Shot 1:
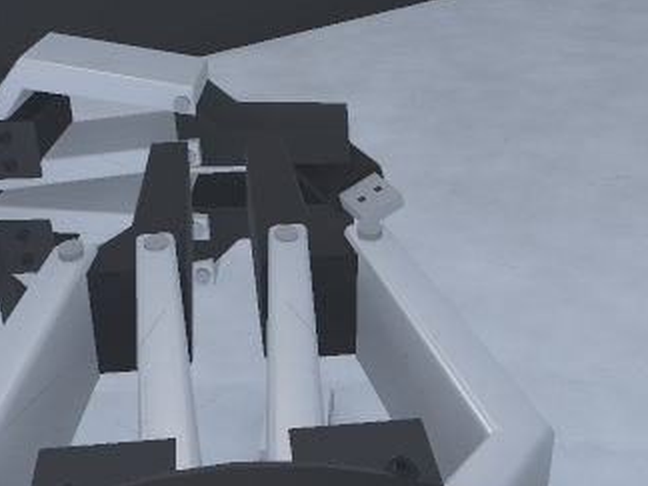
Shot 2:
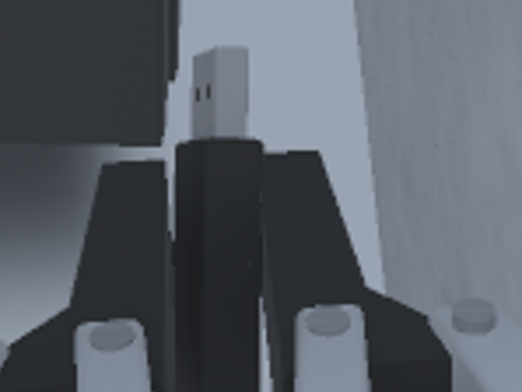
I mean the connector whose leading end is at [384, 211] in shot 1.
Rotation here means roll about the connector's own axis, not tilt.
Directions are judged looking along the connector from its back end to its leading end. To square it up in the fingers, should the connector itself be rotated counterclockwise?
yes
